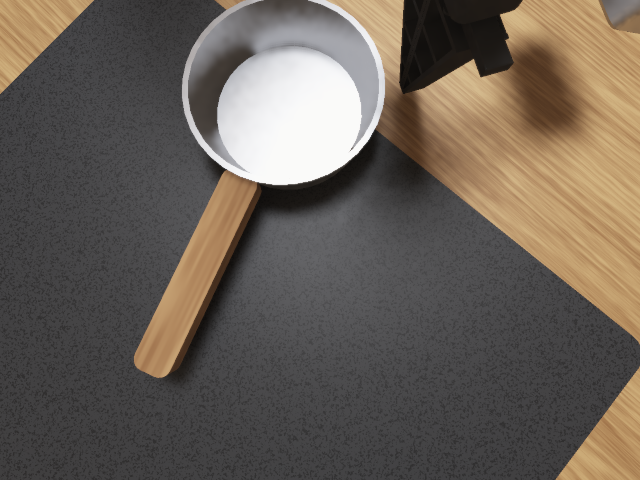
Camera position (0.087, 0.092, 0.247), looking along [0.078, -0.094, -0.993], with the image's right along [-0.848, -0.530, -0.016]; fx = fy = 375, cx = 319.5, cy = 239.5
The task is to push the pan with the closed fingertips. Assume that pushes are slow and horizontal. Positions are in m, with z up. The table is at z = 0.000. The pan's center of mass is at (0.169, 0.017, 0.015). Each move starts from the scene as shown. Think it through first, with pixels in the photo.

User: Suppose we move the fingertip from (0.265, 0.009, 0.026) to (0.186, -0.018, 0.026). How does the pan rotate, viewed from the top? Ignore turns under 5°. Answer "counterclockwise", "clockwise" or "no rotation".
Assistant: Center of mass: (280, 120)
Path: (158, 27) to (285, 54)
Looking along the push, its line passes 0.038 m left of the center of mass.
Pushing on the left turns it clockwise.
Answer: clockwise

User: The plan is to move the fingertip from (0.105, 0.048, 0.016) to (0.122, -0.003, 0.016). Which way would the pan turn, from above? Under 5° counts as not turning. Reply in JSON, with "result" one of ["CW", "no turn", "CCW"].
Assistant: Center of mass: (280, 120)
Path: (338, 210) to (358, 131)
Looking along the push, its line passes 0.051 m right of the center of mass.
Pushing on the right turns it counterclockwise.
Answer: {"result": "CCW"}

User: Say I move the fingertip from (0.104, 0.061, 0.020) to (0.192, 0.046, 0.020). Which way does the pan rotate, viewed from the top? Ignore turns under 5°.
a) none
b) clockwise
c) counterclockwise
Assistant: Center of mass: (280, 120)
Path: (329, 227) to (223, 135)
Looking along the push, its line passes 0.032 m left of the center of mass.
Pushing on the left turns it clockwise.
Answer: b

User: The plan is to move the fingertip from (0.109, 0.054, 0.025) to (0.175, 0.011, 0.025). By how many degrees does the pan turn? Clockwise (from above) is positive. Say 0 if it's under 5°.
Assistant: Center of mass: (280, 120)
Path: (328, 212) to (275, 101)
Looking along the push, its line passes 0.001 m right of the center of mass.
That leaves almost no lever to turn it.
Answer: 0
